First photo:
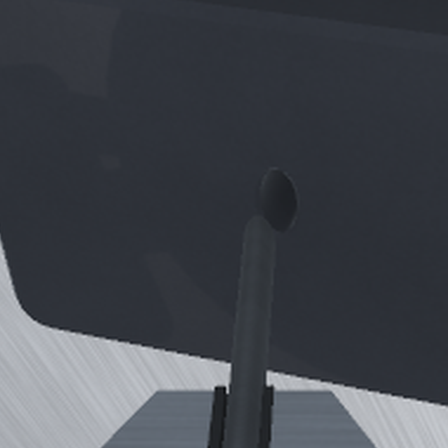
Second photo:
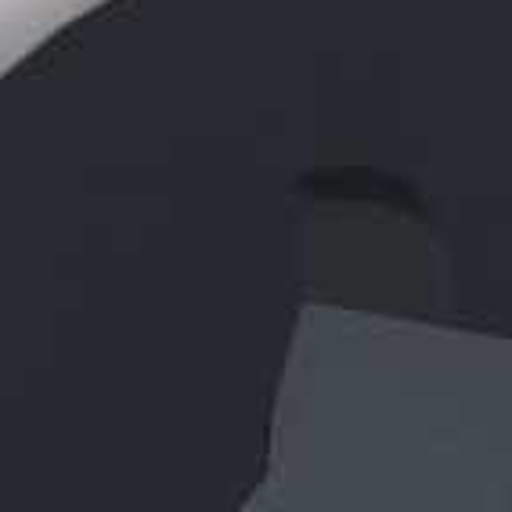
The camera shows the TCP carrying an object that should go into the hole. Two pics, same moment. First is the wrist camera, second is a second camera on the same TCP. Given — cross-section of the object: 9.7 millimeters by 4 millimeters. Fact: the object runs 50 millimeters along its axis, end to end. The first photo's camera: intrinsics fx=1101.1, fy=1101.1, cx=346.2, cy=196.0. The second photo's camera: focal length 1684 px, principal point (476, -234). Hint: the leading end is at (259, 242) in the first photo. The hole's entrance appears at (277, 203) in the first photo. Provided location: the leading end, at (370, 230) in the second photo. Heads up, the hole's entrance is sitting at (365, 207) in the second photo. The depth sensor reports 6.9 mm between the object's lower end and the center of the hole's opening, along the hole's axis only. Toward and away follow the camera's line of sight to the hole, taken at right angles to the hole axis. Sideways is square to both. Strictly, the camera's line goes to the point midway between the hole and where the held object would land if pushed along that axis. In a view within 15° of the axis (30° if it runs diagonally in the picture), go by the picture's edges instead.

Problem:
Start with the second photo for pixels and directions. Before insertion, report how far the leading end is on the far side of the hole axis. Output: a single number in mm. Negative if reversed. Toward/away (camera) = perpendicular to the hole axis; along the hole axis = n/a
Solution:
-0.7
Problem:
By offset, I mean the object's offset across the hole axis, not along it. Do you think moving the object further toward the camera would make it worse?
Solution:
Yes
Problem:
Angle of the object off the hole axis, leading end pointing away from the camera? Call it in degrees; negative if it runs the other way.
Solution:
-10
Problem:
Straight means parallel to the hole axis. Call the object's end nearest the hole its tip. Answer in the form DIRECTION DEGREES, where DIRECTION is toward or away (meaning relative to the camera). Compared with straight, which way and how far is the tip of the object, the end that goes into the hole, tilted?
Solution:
toward 10
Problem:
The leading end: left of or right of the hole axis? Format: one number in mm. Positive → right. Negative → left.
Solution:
-0.4
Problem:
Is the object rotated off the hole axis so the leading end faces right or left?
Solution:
Right
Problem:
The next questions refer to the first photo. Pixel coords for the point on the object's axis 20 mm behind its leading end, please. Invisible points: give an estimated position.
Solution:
(249, 364)
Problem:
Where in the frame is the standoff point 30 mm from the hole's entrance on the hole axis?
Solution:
(198, 373)
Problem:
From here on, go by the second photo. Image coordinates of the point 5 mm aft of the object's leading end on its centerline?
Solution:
(374, 270)
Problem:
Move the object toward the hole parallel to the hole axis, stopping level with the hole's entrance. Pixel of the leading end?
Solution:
(355, 202)
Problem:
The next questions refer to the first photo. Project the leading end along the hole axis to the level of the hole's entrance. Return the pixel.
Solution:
(275, 208)
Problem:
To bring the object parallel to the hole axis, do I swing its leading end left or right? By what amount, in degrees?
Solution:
14° right
